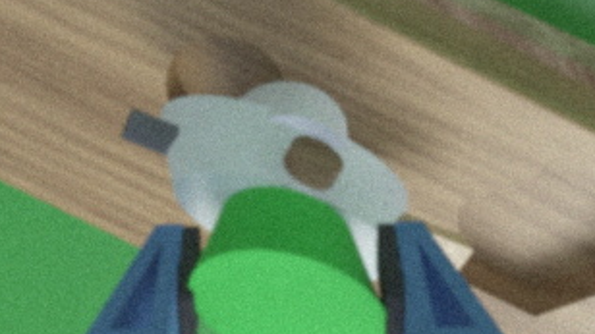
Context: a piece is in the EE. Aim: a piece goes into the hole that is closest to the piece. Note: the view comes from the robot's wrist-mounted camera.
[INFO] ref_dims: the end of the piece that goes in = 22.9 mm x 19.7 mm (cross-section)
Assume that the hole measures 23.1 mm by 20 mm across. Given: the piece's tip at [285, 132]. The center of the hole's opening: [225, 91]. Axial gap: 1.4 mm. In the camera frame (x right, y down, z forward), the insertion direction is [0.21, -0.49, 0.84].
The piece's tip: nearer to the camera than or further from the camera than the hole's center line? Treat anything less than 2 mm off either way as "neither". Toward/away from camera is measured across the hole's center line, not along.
further
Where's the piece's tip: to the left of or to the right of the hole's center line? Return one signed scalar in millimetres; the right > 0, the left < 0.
11
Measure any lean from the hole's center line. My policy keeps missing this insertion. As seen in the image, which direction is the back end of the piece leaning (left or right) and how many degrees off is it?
Right, 8 degrees
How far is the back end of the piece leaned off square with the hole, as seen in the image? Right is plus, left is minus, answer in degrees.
8°
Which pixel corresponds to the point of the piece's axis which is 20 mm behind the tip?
[287, 207]
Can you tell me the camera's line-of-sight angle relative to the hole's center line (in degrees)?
31 degrees
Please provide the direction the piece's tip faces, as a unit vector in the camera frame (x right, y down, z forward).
[0.07, -0.51, 0.86]
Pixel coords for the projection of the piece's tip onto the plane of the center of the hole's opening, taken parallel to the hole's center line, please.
[286, 127]
